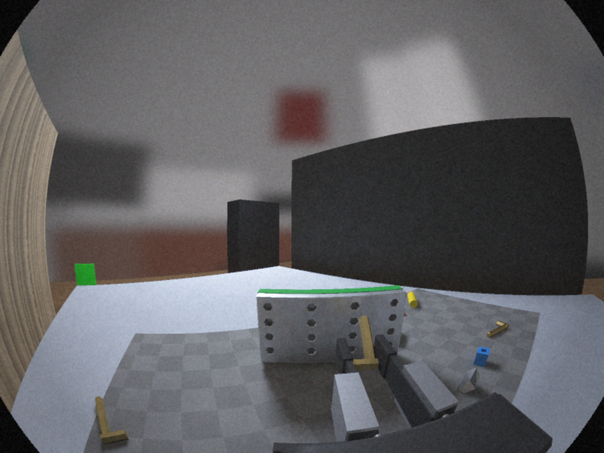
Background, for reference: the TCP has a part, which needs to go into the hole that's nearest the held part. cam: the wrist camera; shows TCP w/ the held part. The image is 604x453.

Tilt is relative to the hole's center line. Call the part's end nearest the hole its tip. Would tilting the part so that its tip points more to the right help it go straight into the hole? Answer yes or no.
no
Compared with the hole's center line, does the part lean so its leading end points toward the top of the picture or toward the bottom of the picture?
Up
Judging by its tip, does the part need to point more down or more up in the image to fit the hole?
down
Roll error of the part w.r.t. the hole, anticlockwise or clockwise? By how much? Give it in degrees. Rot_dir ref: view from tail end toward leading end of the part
Hard to tell from this view: probably between 24° clockwise and 5° anticlockwise. I'd look again from closer, or from another side.
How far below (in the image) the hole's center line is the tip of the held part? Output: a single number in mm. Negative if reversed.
2.2
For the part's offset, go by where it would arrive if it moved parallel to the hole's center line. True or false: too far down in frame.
True
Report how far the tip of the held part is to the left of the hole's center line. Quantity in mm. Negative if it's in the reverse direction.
-1.9
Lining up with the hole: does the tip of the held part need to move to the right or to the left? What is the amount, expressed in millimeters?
1.9 mm left
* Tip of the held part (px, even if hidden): [363, 318]
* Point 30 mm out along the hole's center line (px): [361, 316]
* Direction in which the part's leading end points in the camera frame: [0.11, -0.32, 0.94]
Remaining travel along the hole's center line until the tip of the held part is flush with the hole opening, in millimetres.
Unclear at this size: about 12 to 38 mm. A closer look would settle it.
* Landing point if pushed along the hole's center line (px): [356, 308]
